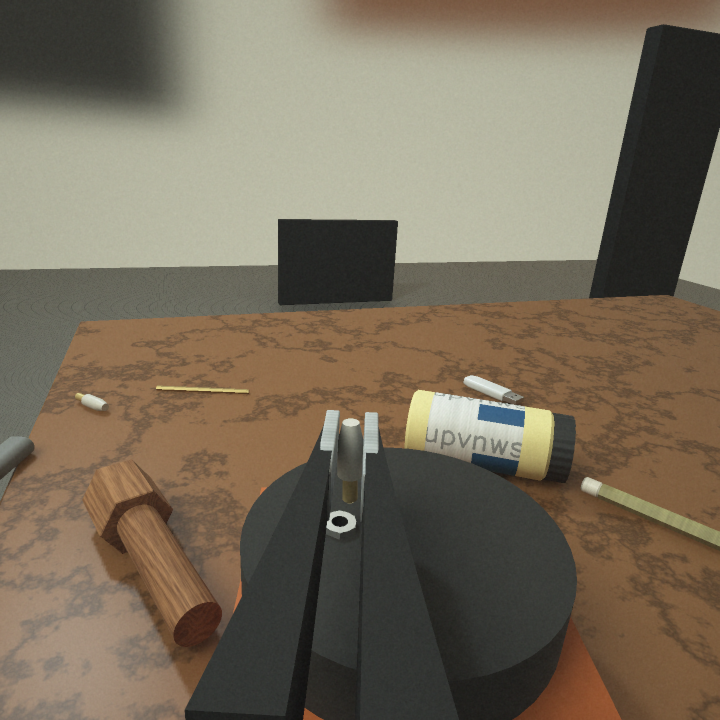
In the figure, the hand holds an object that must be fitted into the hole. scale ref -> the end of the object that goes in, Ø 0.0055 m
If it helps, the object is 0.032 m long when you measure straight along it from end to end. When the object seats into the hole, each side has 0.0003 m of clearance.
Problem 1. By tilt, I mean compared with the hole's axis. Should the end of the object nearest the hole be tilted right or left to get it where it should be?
left
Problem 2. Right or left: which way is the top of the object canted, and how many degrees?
Left, 1.8 degrees
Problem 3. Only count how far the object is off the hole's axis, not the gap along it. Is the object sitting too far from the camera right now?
Yes
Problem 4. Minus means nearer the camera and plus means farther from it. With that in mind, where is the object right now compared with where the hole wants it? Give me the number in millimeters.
+1.2 mm
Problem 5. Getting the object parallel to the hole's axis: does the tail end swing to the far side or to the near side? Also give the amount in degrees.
near side, 1.3 degrees
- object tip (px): (349, 500)
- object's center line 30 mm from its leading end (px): (350, 427)
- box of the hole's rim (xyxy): [331, 516, 348, 526]
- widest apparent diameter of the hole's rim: 17 px
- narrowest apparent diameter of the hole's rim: 11 px
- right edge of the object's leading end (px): (354, 500)
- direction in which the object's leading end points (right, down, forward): [-0.02, 0.94, 0.35]
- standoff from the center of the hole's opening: 8.6 mm
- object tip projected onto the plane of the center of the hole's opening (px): (348, 519)
